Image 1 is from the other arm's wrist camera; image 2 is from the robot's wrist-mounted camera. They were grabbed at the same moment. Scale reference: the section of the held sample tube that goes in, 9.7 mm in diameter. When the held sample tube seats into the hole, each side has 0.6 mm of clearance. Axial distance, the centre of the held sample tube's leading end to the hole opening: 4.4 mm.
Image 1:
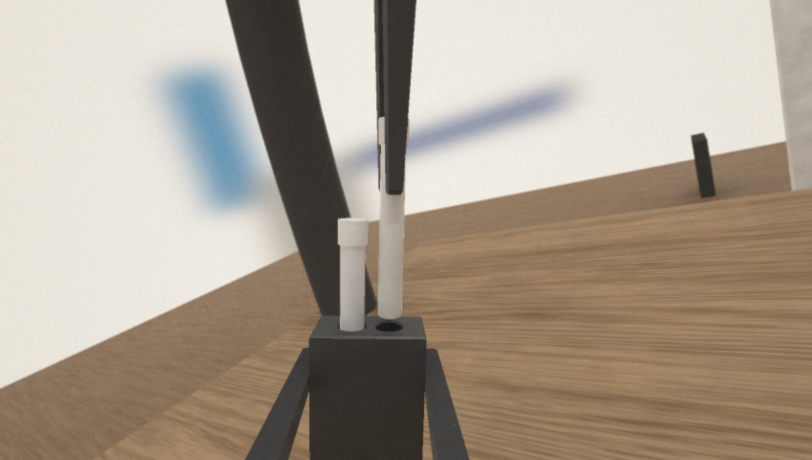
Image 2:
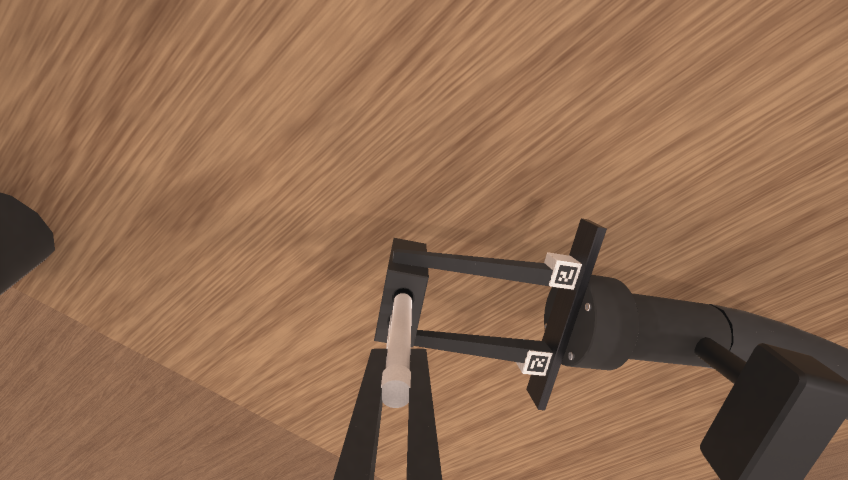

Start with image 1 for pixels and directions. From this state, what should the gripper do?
It's lined up and straight, so slide it straight in.
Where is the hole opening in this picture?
[388, 325]
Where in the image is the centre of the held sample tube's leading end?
[389, 315]
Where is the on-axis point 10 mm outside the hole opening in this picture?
[389, 302]
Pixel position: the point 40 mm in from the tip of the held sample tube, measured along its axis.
[392, 217]
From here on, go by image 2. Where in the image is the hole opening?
[403, 297]
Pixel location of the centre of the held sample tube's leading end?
[402, 300]
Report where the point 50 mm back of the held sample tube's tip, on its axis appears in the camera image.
[399, 351]
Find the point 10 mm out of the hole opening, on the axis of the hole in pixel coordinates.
[402, 305]
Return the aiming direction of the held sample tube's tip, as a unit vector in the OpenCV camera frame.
[-0.02, -0.28, 0.96]
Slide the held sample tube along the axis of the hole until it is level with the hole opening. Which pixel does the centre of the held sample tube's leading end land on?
[403, 297]
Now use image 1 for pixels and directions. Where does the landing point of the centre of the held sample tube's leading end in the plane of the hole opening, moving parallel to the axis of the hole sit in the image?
[389, 325]
